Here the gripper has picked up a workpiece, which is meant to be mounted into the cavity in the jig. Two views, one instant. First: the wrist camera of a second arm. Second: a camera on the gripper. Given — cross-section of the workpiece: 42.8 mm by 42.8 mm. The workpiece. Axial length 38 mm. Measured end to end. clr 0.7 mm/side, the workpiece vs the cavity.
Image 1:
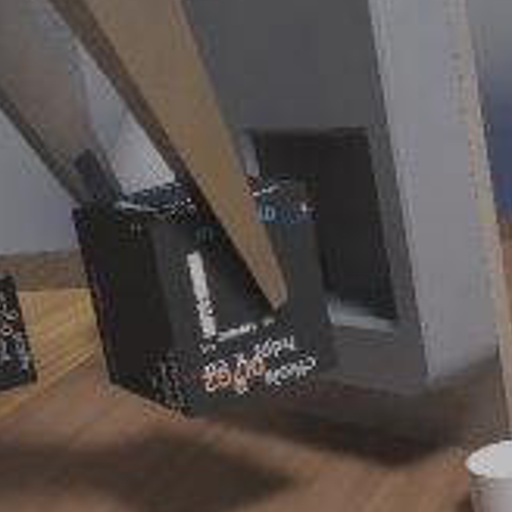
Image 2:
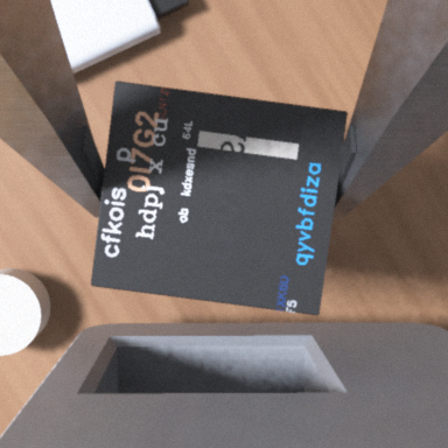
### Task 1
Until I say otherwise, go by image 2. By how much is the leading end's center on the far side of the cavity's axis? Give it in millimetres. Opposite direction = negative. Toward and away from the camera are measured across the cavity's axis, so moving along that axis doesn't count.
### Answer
+5
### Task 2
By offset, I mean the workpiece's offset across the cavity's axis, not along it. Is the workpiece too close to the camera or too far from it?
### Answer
Too far
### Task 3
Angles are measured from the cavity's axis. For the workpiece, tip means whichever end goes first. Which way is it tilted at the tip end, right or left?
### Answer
left
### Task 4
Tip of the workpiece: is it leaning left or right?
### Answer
Left.
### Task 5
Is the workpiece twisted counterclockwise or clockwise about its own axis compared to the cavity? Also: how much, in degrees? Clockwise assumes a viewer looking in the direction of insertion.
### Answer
clockwise, 1°
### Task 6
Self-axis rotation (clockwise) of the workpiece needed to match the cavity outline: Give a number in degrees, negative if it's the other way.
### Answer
-1
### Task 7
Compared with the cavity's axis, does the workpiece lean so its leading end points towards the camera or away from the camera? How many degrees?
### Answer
0°
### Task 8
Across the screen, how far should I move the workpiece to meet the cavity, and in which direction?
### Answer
1 mm to the right
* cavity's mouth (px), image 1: (317, 227)
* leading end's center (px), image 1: (274, 265)
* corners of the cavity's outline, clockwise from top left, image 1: (245, 137), (361, 136), (393, 324), (277, 307)
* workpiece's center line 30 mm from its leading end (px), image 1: (160, 301)
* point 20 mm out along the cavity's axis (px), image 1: (251, 250)
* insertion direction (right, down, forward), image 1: [0.77, -0.31, 0.55]
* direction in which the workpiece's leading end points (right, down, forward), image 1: [0.84, -0.30, 0.45]
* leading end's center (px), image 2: (206, 285)
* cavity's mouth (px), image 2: (211, 360)
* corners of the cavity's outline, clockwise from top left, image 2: (117, 337), (304, 337), (334, 389), (89, 390)
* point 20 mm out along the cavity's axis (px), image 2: (211, 264)
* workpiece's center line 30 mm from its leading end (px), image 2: (225, 144)
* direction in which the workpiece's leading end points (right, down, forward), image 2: [-0.13, 0.99, 0.07]
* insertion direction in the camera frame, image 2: [0.00, 1.00, 0.08]
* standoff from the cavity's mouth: 15 mm
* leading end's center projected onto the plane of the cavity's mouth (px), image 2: (206, 354)
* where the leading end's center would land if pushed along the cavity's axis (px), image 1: (323, 248)
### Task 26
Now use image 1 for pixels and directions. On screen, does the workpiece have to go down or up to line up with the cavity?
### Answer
Up
